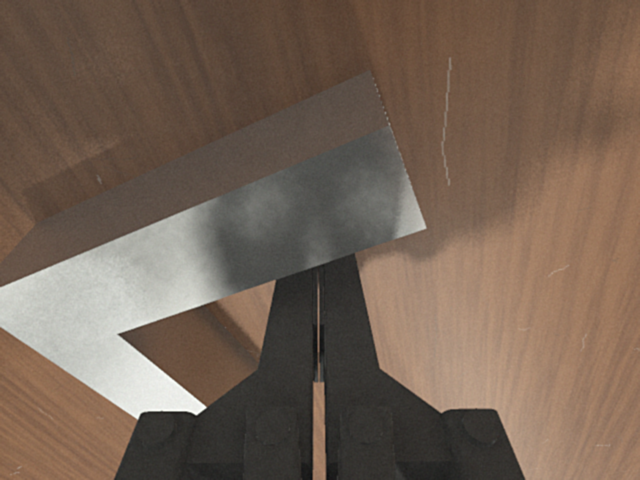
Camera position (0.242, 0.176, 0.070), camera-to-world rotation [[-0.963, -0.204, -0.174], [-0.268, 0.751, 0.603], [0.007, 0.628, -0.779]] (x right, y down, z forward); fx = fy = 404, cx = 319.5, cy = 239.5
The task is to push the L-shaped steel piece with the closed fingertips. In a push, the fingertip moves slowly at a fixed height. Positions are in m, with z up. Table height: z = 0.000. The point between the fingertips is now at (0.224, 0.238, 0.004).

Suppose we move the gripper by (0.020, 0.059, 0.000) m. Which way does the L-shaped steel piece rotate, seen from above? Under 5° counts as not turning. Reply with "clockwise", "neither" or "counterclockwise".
clockwise
